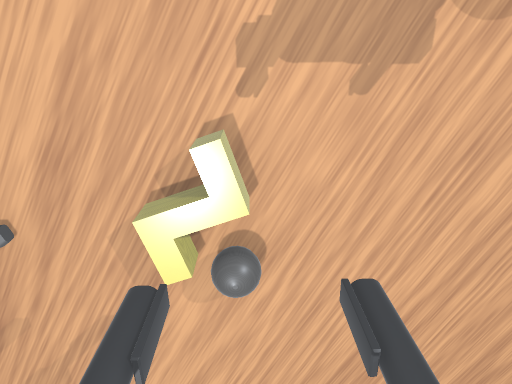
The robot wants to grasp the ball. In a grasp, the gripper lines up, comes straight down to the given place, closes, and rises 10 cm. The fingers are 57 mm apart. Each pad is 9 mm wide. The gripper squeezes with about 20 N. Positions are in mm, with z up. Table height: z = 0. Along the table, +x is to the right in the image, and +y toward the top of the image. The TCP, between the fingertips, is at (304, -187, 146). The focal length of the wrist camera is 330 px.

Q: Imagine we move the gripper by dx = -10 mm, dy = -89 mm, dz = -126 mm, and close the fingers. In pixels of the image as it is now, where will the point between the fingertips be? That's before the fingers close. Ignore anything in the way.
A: (239, 281)

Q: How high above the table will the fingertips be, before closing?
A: 21 mm

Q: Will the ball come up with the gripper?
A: Yes.
